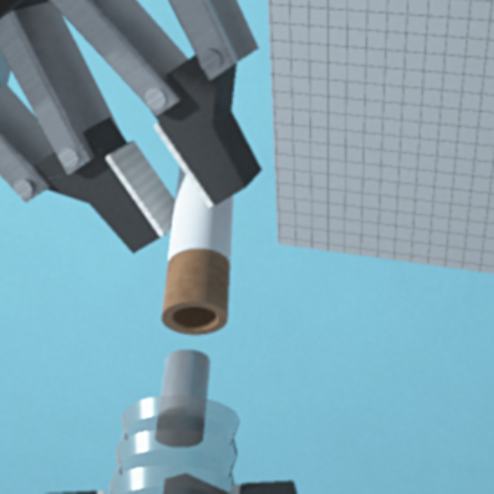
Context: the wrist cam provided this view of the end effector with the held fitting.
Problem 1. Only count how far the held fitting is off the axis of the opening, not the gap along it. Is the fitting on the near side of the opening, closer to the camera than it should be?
Yes
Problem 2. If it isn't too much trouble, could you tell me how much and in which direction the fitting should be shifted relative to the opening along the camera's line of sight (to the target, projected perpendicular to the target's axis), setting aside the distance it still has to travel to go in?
4 mm away from the camera
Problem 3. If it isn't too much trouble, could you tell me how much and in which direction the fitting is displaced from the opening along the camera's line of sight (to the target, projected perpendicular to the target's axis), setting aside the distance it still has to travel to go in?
4 mm toward the camera
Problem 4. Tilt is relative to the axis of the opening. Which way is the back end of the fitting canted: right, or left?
It's canted left.
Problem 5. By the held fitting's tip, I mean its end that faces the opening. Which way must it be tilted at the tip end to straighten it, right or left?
left
